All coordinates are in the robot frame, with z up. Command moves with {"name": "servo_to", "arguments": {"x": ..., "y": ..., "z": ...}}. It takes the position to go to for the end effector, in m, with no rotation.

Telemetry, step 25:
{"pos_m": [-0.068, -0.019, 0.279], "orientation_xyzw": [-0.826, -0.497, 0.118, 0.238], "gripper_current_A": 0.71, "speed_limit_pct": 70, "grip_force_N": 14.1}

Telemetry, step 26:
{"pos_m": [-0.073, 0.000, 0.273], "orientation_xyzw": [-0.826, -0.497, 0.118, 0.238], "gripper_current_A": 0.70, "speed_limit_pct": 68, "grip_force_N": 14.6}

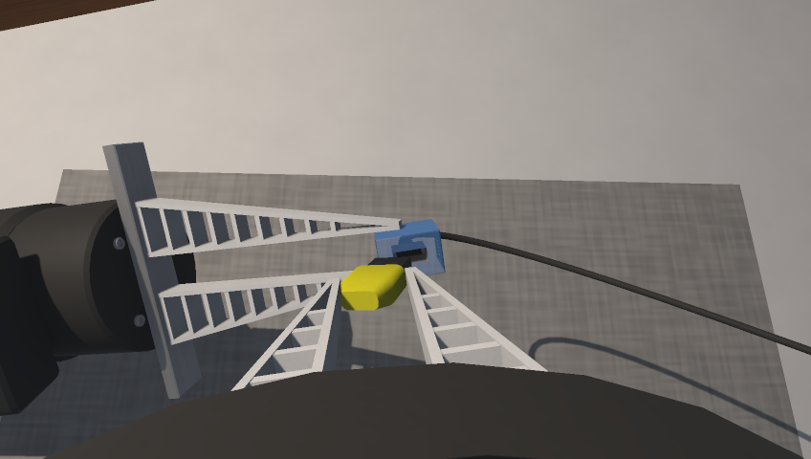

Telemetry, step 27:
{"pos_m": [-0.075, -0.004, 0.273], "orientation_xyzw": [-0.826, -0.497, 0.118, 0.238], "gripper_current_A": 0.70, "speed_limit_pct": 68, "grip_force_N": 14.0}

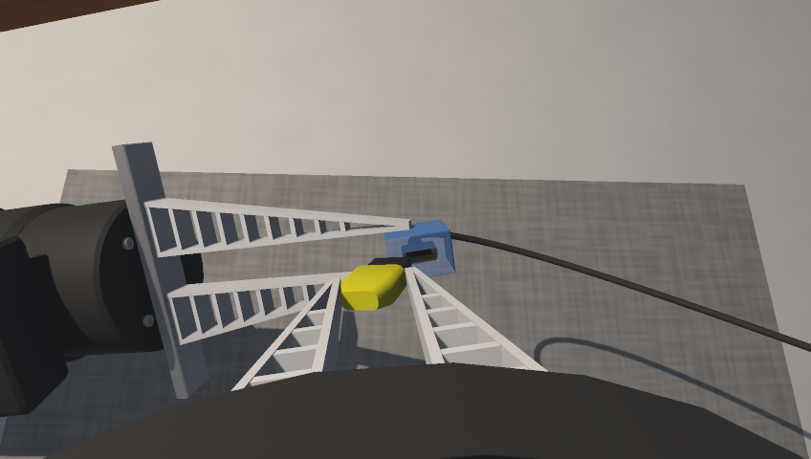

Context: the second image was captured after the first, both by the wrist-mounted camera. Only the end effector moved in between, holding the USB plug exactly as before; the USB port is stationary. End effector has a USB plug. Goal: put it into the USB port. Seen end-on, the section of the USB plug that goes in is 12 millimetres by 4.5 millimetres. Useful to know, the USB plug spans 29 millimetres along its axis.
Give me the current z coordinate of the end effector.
0.273 m

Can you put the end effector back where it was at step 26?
{"name": "servo_to", "arguments": {"x": -0.073, "y": 0.000, "z": 0.273}}
